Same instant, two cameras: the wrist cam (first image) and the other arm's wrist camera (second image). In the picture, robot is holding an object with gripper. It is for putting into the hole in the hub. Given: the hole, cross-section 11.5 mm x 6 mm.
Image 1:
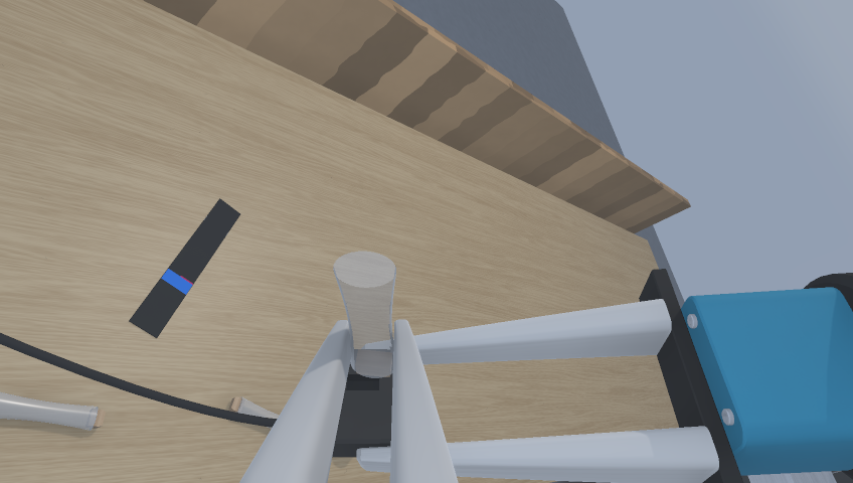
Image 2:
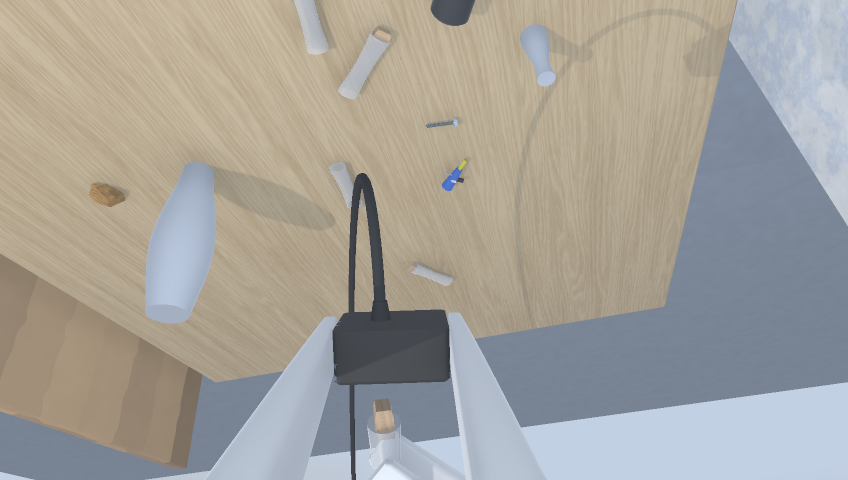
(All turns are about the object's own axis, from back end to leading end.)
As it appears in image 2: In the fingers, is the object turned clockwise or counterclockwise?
Counterclockwise
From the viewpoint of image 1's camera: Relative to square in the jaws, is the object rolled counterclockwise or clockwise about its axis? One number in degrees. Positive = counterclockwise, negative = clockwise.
-7
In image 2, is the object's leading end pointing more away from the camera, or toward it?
Toward
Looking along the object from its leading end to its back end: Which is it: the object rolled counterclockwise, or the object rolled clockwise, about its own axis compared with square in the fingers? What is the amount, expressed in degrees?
Counterclockwise, 7 degrees
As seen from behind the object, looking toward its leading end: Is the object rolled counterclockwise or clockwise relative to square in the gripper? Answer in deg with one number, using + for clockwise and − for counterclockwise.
+7
